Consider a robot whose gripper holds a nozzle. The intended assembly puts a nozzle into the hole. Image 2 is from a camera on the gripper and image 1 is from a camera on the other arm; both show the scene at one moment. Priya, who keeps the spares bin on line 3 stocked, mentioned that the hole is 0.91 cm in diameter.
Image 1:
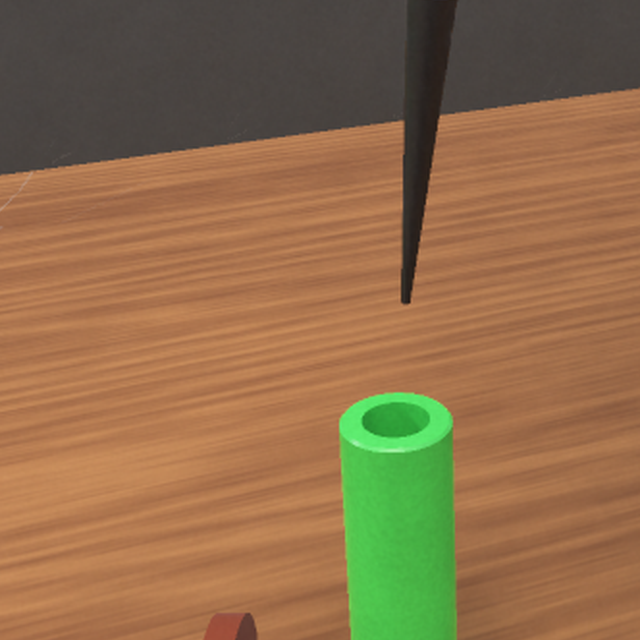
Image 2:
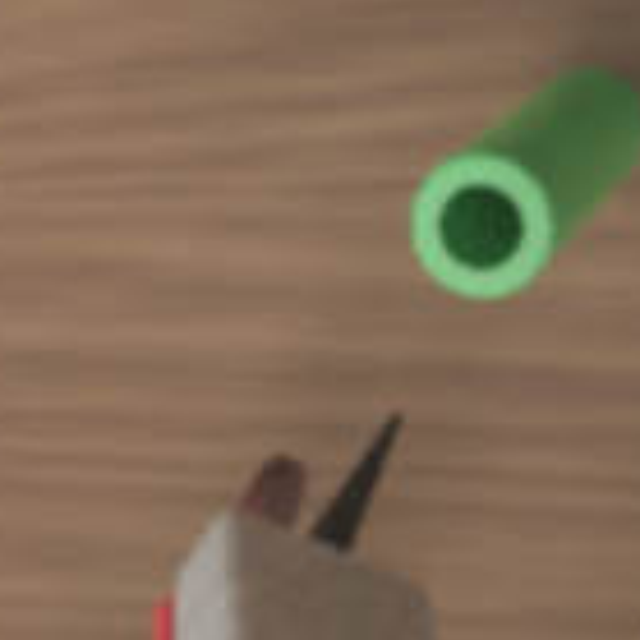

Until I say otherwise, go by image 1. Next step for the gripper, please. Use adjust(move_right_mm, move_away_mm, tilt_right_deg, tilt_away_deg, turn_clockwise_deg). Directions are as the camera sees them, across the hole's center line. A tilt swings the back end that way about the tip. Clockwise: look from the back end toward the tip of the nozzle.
adjust(-1.7, 12.2, -6, 4, 0)
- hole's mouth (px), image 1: (395, 419)
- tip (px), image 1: (405, 302)
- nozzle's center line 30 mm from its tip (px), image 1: (426, 56)
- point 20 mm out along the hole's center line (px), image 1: (390, 280)
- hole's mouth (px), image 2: (480, 227)
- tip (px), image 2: (397, 415)
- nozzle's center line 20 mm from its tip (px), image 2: (343, 517)
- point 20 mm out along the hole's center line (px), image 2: (420, 282)
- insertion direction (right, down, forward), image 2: [0.43, -0.42, 0.80]
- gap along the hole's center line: 2.27 cm
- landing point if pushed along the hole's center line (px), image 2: (466, 342)
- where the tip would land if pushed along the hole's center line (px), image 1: (411, 469)
